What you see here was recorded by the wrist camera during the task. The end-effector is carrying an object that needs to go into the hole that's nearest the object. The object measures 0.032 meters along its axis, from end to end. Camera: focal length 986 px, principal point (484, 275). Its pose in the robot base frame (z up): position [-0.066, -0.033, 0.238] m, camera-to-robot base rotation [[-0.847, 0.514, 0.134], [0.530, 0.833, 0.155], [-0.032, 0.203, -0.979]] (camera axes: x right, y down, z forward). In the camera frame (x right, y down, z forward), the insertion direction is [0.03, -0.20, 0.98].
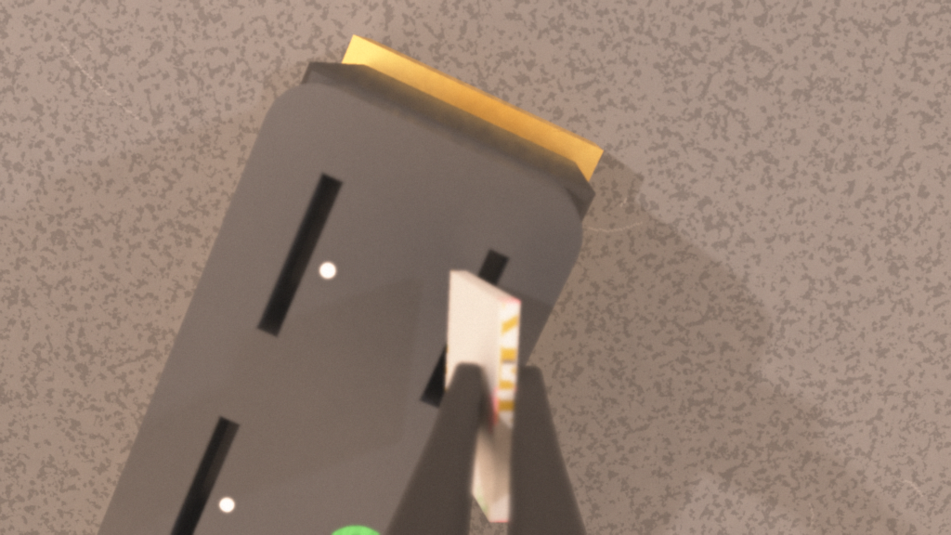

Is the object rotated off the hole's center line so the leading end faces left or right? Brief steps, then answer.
Leading end at (454, 357)
30 mm back along its center line: (500, 408)
If it were straight, that would be at (437, 435)
The difference has a component of 56.5 px right
At about 9.2 px/mm, that's 56.5 / 9.2 = 6.1 mm
Its back end leans asin(6.1 / 30) = 12° that way, so its leading end points left
So: Left
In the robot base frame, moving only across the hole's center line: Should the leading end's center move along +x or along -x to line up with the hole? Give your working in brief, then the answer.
Move right ≈ 0.6 mm, along [-0.72, 0.69, 0.00]
Move to the far side ≈ -1.9 mm, along [0.69, 0.72, 0.00]
x: 0.6 × -0.72 + -1.9 × 0.69 = -1.7 mm
So: -x
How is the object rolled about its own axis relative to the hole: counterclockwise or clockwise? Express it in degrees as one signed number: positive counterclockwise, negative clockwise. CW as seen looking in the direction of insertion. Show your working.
Across its leading end, its midline runs from (446, 357) to (461, 357)
Matched to the hole, that would run from (447, 354) to (461, 359)
So it's rolled about 21° counterclockwise
So: +21
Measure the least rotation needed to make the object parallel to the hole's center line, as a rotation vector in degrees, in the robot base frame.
[2, 14, 0]
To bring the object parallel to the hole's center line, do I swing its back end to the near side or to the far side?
Far side
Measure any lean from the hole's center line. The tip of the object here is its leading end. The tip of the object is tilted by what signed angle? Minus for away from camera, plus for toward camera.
-8°
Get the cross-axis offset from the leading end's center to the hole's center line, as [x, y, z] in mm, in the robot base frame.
[-1.7, -1.0, 0.0]
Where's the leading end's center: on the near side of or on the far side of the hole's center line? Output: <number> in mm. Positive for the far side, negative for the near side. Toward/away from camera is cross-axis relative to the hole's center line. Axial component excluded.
+1.9
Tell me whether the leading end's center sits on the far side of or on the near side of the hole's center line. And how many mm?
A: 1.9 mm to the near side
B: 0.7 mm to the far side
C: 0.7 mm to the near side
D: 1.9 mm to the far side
D
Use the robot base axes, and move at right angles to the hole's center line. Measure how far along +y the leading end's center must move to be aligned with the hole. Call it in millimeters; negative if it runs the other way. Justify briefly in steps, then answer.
Move right ≈ 0.6 mm, along [-0.72, 0.69, 0.00]
Move to the far side ≈ -1.9 mm, along [0.69, 0.72, 0.00]
y: 0.6 × 0.69 + -1.9 × 0.72 = -1.0 mm
So: -1.0
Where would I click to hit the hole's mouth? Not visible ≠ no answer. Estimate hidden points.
(463, 331)
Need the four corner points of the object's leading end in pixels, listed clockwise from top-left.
(450, 270), (465, 271), (458, 441), (443, 442)
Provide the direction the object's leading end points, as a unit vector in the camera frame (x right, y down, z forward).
[-0.20, -0.11, 0.97]
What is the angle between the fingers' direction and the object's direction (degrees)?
22
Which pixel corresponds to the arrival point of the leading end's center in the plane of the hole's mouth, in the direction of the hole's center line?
(457, 342)
